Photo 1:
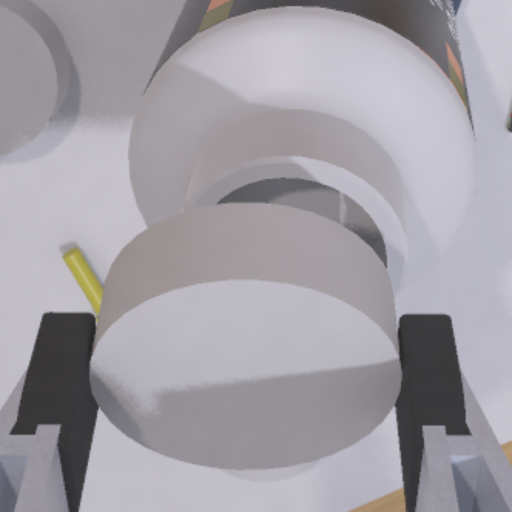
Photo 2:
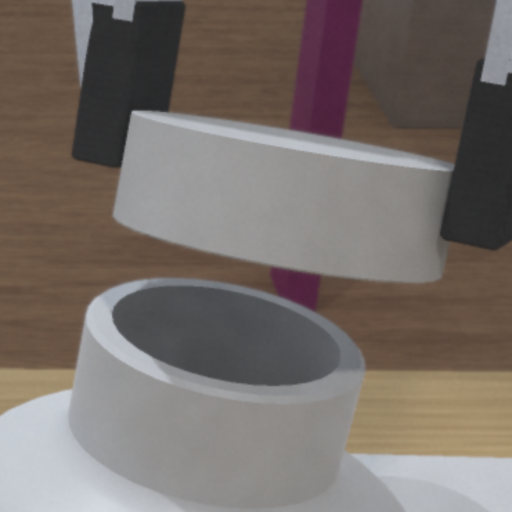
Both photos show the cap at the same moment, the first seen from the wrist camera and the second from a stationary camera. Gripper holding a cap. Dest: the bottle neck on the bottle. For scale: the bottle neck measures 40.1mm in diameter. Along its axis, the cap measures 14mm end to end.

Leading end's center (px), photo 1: (249, 303)
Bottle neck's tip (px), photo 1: (289, 260)
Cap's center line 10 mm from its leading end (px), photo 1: (247, 357)
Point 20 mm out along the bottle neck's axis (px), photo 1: (279, 339)
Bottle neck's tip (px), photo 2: (225, 332)
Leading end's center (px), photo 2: (274, 245)
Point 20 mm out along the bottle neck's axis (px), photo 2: (254, 201)
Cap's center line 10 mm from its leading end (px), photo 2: (289, 172)
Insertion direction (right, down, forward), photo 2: [-0.13, 0.90, 0.42]
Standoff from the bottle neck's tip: 16 mm
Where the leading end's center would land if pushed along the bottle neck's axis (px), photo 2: (250, 351)
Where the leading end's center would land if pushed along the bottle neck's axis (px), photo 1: (260, 243)
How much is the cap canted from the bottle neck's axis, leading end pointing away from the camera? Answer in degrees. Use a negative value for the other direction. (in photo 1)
-11.2
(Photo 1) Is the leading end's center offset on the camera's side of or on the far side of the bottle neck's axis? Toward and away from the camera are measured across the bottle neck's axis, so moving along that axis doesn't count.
Camera's side
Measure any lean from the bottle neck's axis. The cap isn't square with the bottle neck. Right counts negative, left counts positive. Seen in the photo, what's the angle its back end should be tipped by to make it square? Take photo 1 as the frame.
6.3°
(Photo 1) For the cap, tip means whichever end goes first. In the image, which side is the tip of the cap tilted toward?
Left
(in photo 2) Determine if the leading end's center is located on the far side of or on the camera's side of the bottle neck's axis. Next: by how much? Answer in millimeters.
Camera's side, 5 mm
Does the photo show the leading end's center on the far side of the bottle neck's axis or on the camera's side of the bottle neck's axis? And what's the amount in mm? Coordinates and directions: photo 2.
Camera's side, 5 mm
